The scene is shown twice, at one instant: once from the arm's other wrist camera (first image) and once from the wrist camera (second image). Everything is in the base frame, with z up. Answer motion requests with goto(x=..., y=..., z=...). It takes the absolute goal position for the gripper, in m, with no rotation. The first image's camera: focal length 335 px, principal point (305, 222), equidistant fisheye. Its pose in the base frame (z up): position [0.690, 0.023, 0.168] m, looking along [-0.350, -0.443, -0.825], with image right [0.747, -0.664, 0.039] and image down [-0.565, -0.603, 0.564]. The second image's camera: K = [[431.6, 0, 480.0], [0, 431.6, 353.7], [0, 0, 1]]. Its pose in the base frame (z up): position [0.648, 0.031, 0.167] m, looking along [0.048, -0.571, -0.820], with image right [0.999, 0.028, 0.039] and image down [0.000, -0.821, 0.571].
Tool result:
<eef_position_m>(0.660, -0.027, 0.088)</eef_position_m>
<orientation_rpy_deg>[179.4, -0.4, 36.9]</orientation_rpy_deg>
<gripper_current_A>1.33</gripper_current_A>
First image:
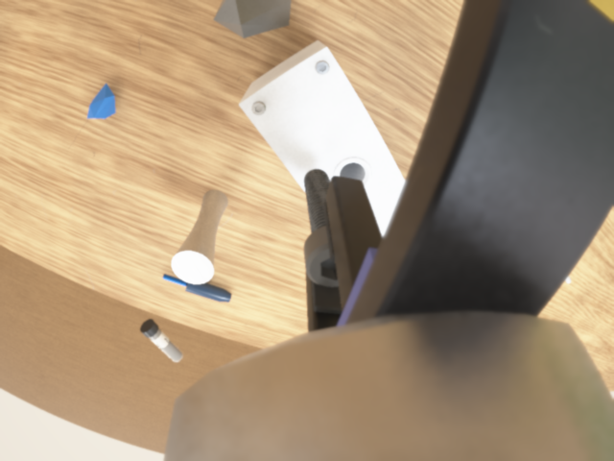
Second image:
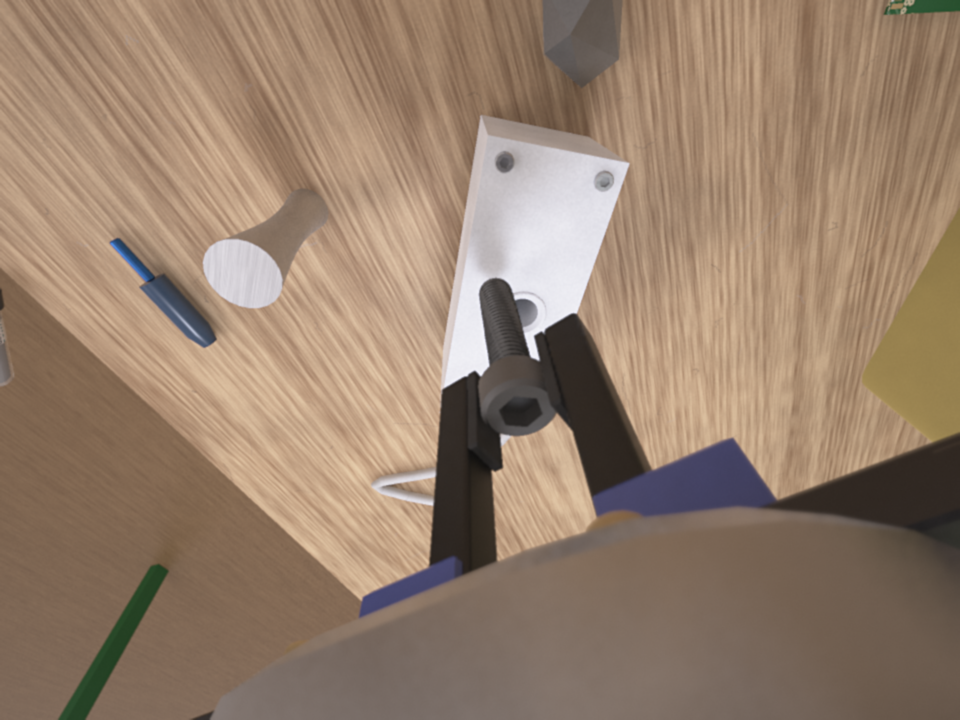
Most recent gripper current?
1.33 A
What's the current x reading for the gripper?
0.660 m
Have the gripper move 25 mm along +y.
goto(x=0.660, y=-0.002, z=0.088)
